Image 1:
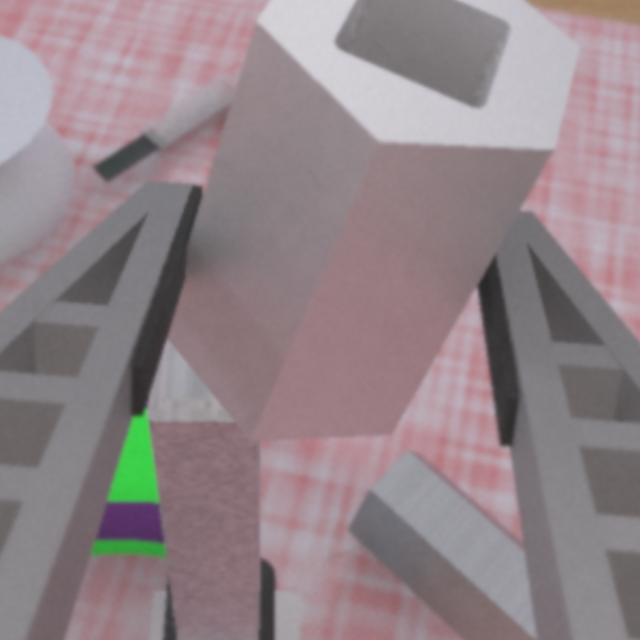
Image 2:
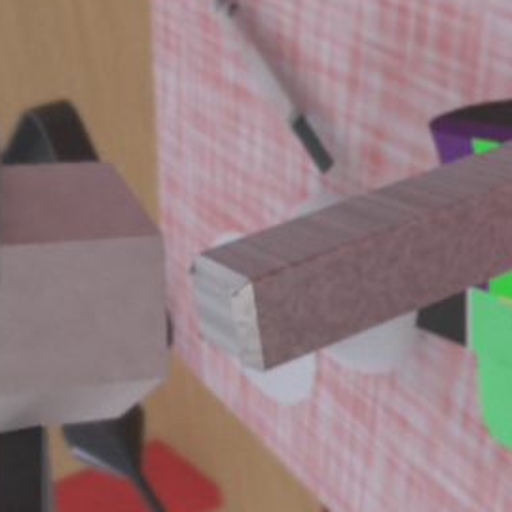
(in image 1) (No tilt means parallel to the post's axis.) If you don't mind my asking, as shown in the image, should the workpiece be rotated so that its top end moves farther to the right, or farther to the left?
Its top end should move 13° farther to the left.

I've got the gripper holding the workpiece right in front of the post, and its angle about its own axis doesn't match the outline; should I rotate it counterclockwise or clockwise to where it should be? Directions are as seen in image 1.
Rotate it 19° counterclockwise.

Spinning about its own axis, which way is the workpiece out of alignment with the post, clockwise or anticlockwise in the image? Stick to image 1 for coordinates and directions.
It's out clockwise.

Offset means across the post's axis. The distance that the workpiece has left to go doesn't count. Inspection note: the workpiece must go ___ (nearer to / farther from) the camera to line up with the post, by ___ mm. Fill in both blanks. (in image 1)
Farther from, 5.3 mm

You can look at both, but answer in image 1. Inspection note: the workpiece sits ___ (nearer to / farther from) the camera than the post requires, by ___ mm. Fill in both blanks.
Nearer to, 5.3 mm

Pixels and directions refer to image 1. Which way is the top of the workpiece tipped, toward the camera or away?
away

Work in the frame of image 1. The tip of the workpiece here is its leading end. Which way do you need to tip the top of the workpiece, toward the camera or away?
toward

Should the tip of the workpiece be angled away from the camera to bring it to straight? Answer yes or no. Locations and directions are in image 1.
yes

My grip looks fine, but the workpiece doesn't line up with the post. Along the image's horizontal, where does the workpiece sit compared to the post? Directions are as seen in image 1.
To the right of it.

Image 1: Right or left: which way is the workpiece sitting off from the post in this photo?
right

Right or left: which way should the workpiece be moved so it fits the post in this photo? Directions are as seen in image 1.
left
